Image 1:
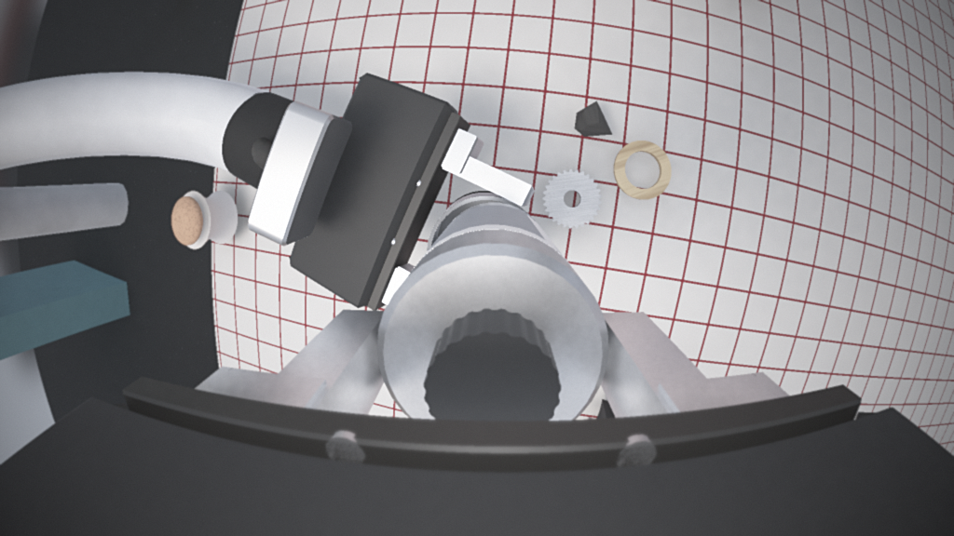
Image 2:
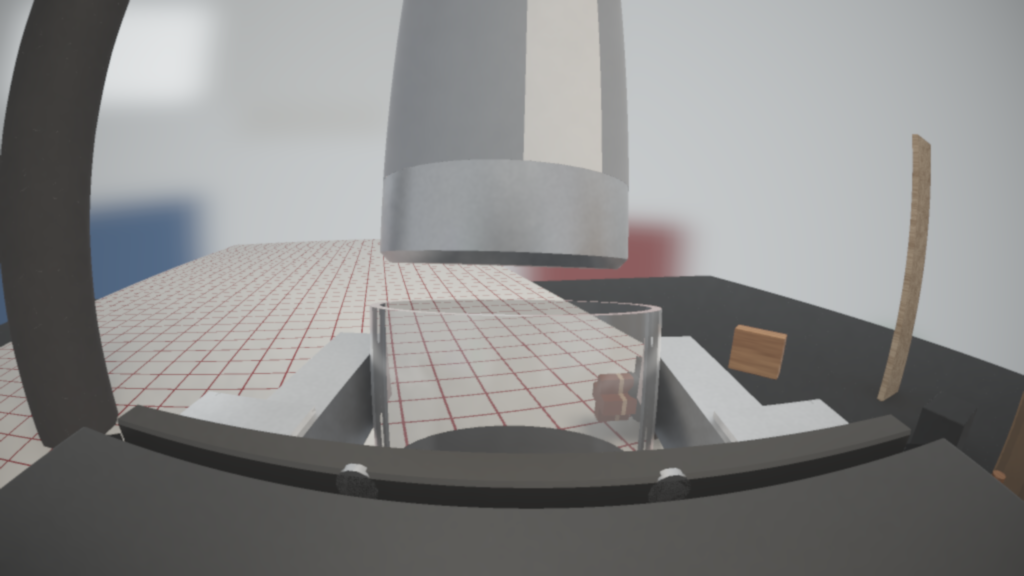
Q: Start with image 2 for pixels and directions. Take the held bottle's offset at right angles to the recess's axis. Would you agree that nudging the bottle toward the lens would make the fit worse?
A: No
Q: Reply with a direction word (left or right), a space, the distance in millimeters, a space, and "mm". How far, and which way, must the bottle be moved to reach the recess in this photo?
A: right 2.6 mm
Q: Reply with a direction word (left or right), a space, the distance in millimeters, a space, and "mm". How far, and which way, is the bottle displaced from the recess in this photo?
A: left 2.6 mm
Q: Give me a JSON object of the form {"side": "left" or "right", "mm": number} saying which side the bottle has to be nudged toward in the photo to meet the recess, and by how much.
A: {"side": "right", "mm": 2.6}
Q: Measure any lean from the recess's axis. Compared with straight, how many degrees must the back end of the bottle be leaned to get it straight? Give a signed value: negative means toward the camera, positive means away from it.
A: +2°
